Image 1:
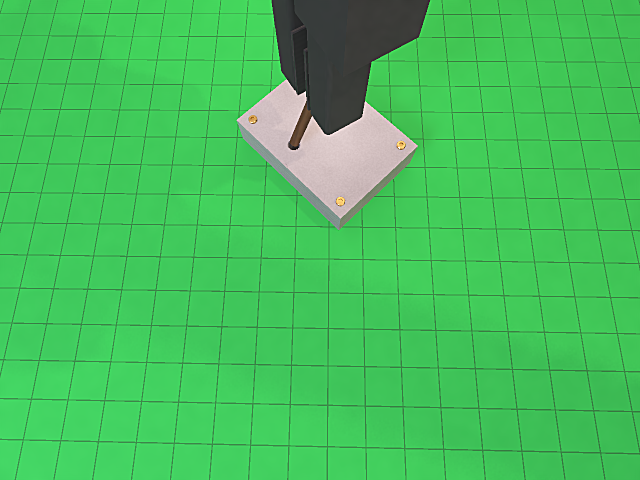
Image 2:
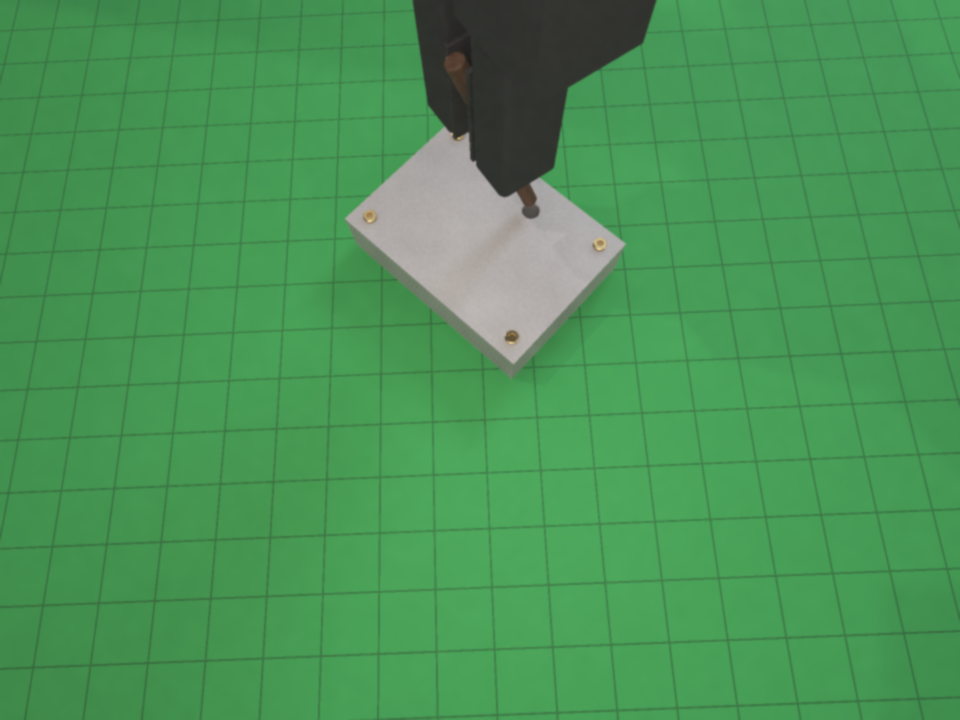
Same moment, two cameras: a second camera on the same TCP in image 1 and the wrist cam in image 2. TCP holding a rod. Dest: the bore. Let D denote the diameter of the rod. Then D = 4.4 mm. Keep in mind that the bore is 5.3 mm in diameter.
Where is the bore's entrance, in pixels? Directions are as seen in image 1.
(294, 144)
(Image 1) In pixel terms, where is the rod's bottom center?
(294, 142)
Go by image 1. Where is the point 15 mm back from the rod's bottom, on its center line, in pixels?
(303, 122)
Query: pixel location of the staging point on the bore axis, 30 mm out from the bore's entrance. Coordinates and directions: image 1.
(289, 104)
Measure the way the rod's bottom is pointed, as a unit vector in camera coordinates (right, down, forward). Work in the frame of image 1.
[-0.29, 0.32, 0.90]
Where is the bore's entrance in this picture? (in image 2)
(530, 210)
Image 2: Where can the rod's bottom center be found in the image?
(530, 200)
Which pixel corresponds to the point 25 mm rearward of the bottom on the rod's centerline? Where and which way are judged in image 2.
(506, 157)
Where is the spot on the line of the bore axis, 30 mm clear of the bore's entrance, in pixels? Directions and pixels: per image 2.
(538, 148)
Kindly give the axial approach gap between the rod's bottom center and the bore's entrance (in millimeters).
3.8
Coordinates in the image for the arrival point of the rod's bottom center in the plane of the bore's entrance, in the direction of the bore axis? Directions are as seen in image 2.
(529, 207)
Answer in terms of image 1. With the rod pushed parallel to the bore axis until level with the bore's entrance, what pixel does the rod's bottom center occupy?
(294, 147)
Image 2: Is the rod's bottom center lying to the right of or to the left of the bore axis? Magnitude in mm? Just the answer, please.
0.6 mm left
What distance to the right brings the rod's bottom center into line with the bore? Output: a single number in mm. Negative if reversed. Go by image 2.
+0.6
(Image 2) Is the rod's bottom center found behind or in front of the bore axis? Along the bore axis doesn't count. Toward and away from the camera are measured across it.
Behind
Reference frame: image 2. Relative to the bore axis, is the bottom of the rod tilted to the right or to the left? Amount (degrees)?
17° right
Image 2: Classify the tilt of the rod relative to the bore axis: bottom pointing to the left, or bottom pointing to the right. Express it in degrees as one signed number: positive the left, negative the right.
-17
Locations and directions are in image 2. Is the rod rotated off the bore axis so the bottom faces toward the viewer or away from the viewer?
Away
